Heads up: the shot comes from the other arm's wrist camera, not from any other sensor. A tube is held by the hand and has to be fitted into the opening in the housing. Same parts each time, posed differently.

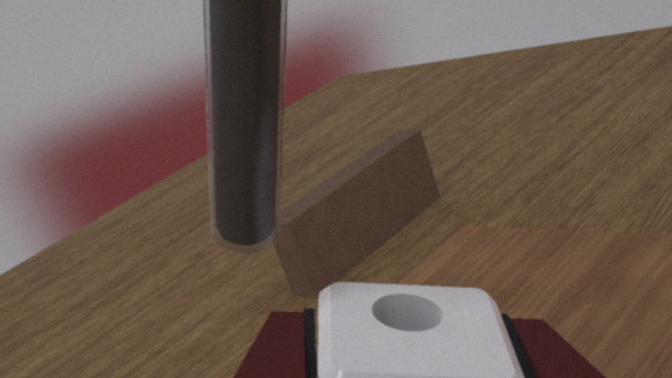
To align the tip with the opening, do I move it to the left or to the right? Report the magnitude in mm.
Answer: right, 21.1 mm

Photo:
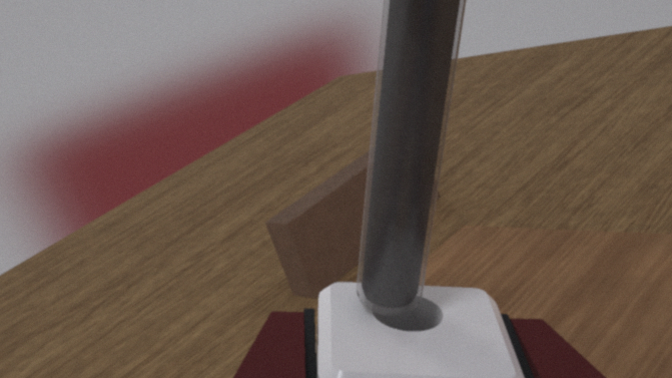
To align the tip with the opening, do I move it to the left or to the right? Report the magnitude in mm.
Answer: right, 2.6 mm

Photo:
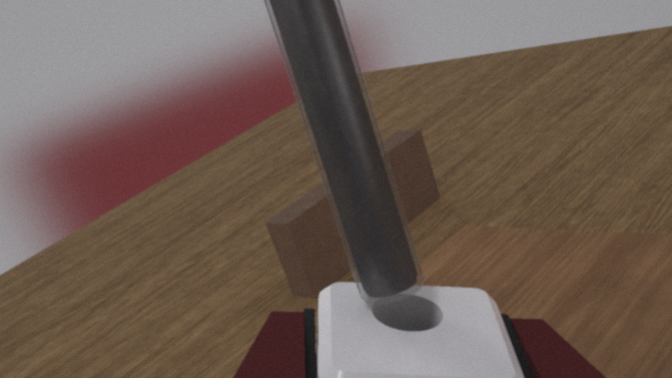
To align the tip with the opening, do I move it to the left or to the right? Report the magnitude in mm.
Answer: right, 2.0 mm

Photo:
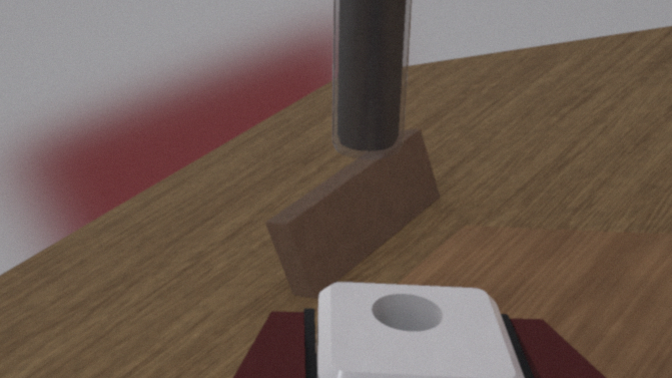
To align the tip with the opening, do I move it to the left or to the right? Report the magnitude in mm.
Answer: right, 7.0 mm

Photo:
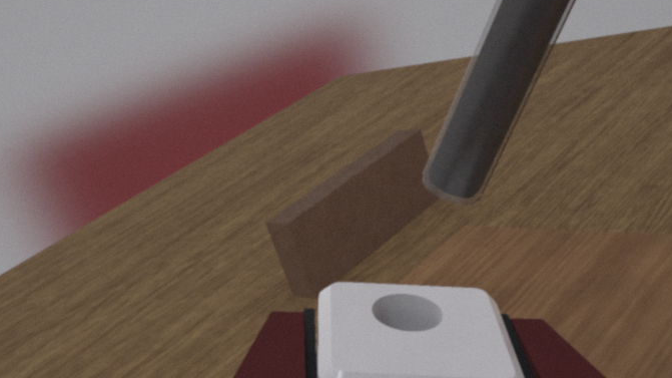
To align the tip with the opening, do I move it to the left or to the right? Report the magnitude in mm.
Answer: left, 3.4 mm

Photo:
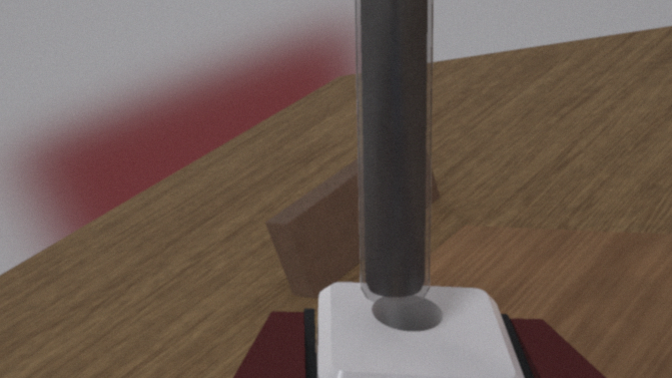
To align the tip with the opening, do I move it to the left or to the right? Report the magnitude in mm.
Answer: right, 1.8 mm

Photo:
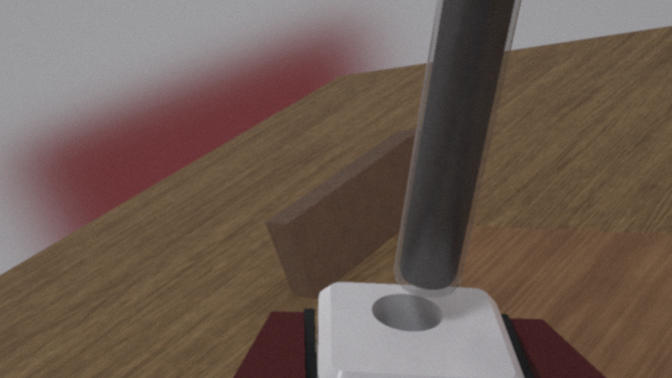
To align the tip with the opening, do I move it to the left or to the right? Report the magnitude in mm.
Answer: left, 1.9 mm

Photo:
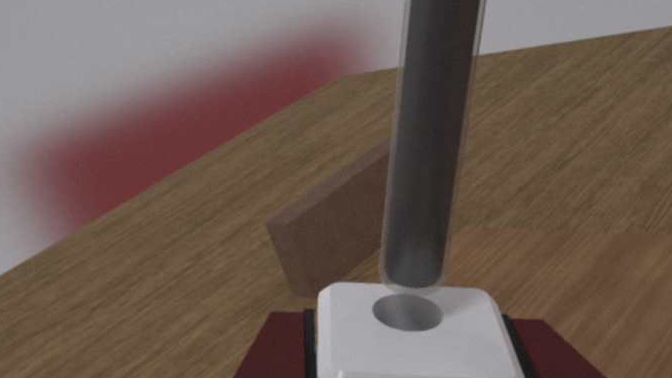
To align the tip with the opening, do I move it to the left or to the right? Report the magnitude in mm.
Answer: 0.0 mm
